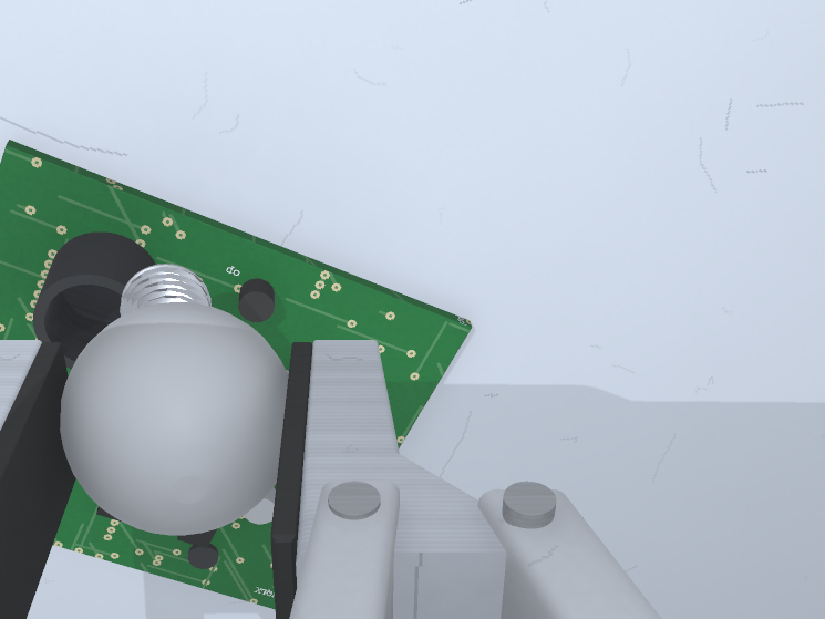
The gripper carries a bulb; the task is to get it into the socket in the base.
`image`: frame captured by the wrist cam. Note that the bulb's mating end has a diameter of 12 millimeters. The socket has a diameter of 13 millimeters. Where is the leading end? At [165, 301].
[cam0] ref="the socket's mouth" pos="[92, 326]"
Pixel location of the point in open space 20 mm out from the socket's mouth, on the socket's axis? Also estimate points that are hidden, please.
[68, 409]
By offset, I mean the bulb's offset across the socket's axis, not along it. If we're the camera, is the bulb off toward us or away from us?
toward us
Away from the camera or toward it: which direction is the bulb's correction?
Away from the camera.
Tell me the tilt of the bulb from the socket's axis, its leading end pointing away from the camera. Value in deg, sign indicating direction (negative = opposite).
3
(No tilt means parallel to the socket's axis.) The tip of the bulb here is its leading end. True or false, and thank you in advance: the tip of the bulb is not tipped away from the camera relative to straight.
False
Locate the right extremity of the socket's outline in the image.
[139, 337]
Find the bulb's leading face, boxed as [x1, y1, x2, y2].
[121, 262, 208, 338]
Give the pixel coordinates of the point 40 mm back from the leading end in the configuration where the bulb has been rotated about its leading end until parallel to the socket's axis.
[128, 493]
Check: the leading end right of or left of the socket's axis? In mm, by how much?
Right, 8.5 mm
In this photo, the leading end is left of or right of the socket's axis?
Right
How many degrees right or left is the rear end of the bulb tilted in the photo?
8° right.
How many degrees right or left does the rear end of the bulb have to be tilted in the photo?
8° left.
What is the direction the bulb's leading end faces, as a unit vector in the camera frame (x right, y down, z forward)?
[-0.21, -0.54, 0.81]
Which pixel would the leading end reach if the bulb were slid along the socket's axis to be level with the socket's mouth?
[167, 289]
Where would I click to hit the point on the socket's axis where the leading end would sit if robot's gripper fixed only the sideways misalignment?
[89, 338]
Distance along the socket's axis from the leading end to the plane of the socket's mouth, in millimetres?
3.2 mm
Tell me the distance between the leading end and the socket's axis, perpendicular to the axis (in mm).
12.0 mm
